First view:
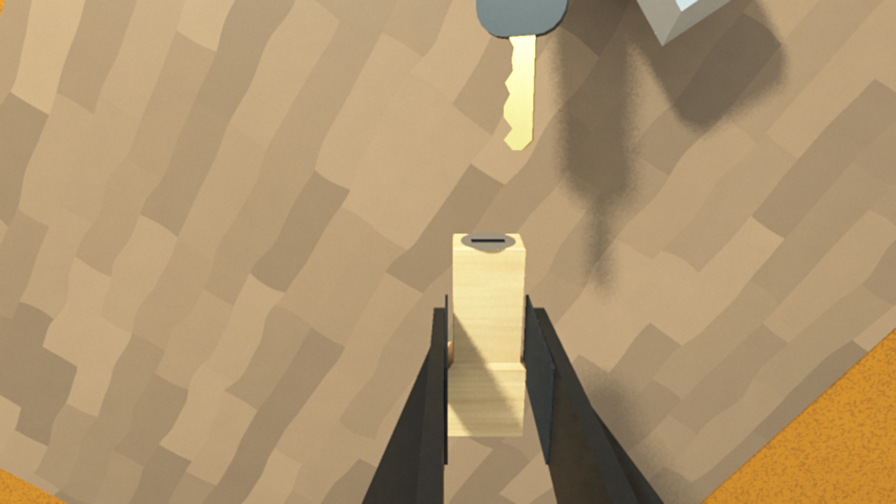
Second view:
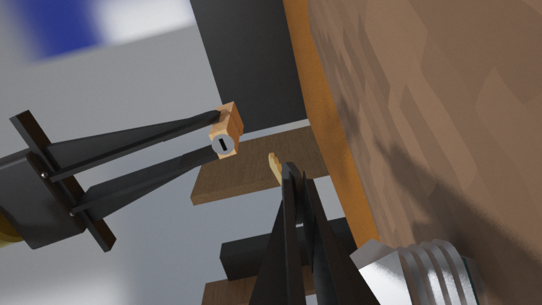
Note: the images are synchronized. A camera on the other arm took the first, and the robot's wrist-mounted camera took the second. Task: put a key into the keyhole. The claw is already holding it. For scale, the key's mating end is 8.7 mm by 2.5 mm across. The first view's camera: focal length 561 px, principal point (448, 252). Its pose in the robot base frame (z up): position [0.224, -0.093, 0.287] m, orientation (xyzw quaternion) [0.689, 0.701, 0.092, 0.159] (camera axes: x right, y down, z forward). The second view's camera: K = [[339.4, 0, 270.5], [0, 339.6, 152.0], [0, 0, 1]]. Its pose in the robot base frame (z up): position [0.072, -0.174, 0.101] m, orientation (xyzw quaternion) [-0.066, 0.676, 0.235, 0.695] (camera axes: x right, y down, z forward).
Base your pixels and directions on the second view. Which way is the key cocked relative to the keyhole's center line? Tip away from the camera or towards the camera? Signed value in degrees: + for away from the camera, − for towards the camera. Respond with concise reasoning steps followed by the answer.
Tip at (270, 157)
50 mm back along its center line: (294, 196)
If it were straight, that would be at (274, 204)
The difference has a component of 7.5 px towards the camera
At about 1.86 px/mm, that's 7.5 / 1.86 = 4.0 mm
Its back end leans asin(4.0 / 50) = 5° that way, so its tip points away from the camera
Final answer: 5
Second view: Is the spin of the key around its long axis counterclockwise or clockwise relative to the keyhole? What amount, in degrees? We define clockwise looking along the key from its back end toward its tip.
Clockwise, 19°
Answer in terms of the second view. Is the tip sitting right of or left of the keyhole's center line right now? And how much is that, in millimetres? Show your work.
Tip at (270, 157), keyhole at (223, 144)
Gap along the axis ≈ 19.1 mm
Pushed straight in, it lands at (269, 144)
Its miss has a component of 46.5 px right
Scale that way ≈ 1.56 px/mm
Offset = 46.5 / 1.56 = 29.8 mm
Final answer: Right, 29.8 mm
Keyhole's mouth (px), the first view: (488, 240)
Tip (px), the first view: (518, 150)
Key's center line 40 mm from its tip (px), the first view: (521, 9)
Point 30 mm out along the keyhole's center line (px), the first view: (491, 125)
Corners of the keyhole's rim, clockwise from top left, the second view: (218, 139), (222, 137), (227, 149), (223, 151)
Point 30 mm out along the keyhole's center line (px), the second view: (217, 165)
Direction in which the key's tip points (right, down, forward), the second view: [-0.22, -0.35, 0.91]
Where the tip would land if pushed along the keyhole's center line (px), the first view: (515, 211)
